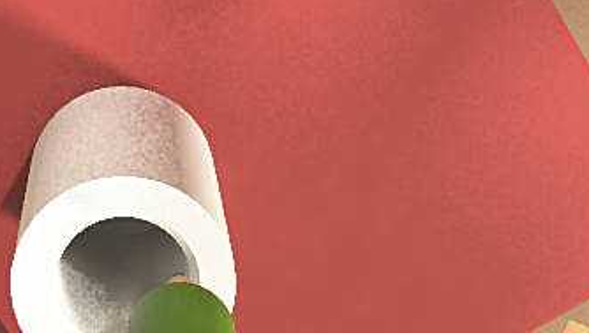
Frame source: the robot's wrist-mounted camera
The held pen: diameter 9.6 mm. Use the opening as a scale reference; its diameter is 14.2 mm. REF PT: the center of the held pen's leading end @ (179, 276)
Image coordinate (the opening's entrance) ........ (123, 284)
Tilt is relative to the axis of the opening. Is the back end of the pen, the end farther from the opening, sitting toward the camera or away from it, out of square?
Toward the camera
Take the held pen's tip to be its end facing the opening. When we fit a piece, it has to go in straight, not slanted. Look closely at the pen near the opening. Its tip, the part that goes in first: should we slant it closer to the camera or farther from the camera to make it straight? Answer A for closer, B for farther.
A
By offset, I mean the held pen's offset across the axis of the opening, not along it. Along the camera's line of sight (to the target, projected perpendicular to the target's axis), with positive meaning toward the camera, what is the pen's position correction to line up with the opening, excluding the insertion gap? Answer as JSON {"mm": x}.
{"mm": -3.2}
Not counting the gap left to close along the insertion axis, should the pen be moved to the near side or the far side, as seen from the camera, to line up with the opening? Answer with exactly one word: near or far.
far
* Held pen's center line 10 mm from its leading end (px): (180, 311)
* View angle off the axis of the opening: 22°
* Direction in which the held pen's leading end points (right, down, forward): [0.04, -0.08, 1.00]
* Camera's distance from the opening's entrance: 15.9 cm
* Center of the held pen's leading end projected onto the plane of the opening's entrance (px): (177, 252)
